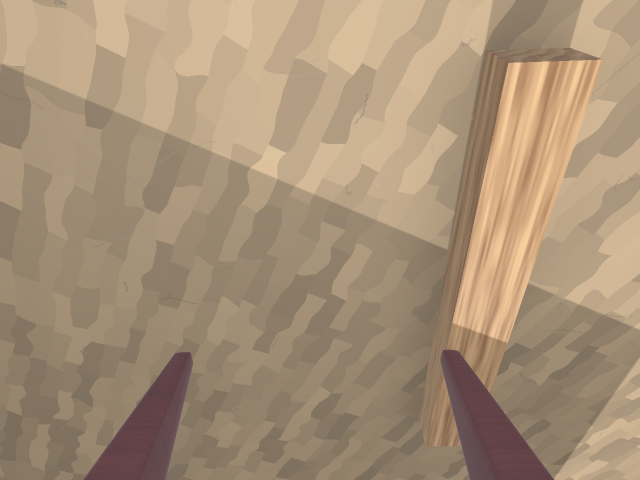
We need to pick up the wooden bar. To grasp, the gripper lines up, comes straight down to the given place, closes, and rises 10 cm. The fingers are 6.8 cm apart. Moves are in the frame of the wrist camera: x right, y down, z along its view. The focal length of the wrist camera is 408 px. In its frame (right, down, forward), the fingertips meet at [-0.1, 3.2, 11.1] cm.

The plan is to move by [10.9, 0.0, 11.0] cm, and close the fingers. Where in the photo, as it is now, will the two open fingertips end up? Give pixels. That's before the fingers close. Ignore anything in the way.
[456, 299] and [581, 298]

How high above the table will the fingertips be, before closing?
0.3 cm

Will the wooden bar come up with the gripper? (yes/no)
no

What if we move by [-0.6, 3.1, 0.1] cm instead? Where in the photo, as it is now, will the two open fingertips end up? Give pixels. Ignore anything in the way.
[172, 470] and [419, 467]

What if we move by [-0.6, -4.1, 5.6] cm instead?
[221, 217] and [387, 216]

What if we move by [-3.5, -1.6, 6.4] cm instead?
[155, 276] and [314, 275]

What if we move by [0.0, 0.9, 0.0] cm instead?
[192, 390] and [441, 387]

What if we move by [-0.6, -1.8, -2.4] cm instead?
[127, 306] and [443, 304]
